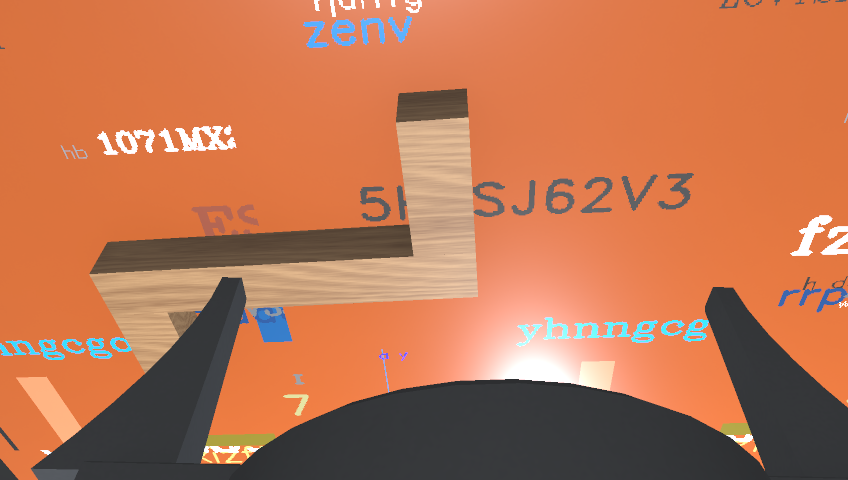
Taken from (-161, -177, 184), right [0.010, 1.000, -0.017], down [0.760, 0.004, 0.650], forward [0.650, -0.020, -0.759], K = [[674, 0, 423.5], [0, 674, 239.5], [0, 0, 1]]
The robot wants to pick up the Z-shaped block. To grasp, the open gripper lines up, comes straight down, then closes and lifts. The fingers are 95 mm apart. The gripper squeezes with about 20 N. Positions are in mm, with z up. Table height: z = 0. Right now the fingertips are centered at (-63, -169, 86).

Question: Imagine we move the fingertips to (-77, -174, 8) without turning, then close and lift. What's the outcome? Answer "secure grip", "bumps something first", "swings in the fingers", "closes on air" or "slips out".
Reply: closes on air
